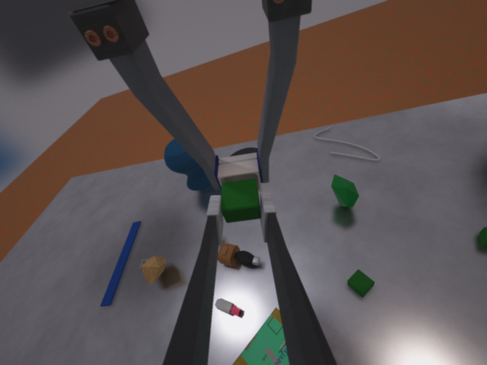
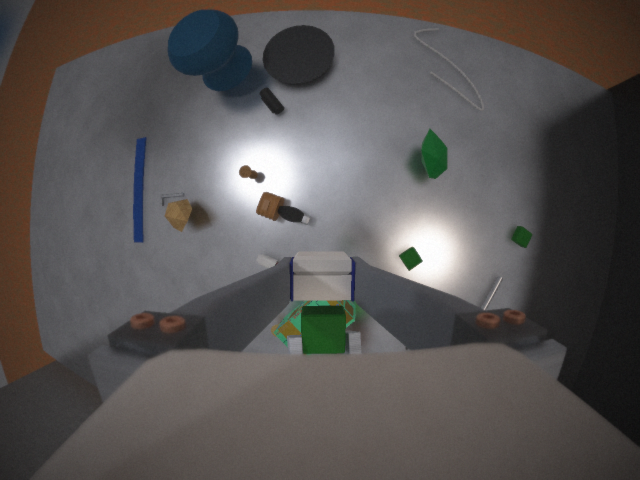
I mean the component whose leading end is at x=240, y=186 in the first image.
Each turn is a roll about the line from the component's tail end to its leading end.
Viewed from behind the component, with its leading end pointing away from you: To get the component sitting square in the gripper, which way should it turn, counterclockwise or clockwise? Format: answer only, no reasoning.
clockwise
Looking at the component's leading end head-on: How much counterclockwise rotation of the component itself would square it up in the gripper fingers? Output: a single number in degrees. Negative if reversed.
9.1
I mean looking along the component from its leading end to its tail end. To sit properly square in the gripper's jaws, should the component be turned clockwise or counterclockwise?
counterclockwise
